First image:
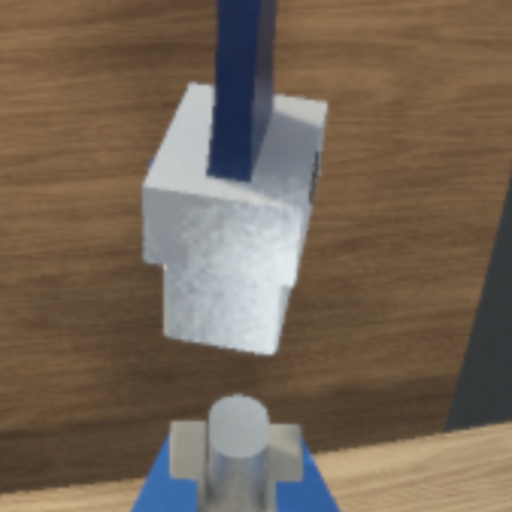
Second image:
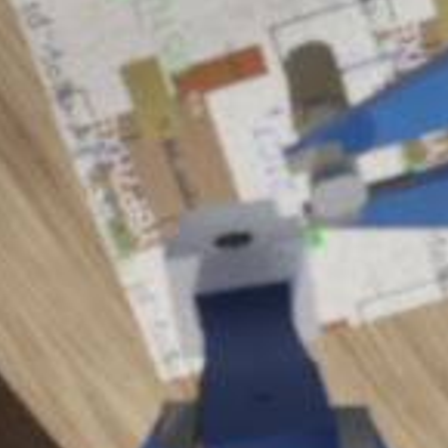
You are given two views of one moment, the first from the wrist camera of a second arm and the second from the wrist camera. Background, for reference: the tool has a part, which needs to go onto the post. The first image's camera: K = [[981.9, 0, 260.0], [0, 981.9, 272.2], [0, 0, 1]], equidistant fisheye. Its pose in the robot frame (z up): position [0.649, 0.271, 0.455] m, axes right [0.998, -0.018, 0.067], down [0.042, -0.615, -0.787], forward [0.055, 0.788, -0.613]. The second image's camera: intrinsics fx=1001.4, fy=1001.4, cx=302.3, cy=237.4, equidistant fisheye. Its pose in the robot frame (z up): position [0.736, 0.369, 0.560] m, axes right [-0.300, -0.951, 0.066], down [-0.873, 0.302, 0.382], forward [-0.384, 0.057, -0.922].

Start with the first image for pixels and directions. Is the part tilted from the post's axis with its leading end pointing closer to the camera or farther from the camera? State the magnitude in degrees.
farther, 5 degrees
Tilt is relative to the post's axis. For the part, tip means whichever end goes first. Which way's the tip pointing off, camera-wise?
Away from the camera.
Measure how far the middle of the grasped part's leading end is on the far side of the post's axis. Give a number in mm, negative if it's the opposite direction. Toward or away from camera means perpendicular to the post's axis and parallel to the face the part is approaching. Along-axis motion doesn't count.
25.6
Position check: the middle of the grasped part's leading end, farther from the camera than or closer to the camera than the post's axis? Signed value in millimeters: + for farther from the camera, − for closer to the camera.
25.6
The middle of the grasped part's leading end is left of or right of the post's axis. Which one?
left
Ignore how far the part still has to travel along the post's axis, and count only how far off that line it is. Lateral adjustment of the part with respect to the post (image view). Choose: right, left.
Right
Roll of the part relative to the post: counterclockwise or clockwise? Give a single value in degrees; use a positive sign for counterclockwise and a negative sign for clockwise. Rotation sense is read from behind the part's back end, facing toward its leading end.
-11
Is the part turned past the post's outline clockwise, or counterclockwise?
clockwise
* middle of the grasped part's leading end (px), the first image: [232, 299]
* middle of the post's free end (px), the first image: [238, 426]
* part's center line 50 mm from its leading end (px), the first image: [247, 31]
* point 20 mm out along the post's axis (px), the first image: [245, 322]
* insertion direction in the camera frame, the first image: [-0.06, 0.80, 0.59]
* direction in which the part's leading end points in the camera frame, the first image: [-0.06, 0.75, 0.66]
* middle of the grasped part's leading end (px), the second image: [232, 240]
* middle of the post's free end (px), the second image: [338, 196]
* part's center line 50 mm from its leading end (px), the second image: [251, 343]
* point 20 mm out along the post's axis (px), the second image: [345, 231]
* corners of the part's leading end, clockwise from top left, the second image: [176, 211], [276, 195], [286, 269], [190, 284]
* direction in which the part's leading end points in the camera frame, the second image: [-0.13, -0.37, 0.92]
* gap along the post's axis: 3.9 mm
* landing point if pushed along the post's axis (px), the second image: [233, 234]
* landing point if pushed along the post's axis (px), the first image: [231, 317]
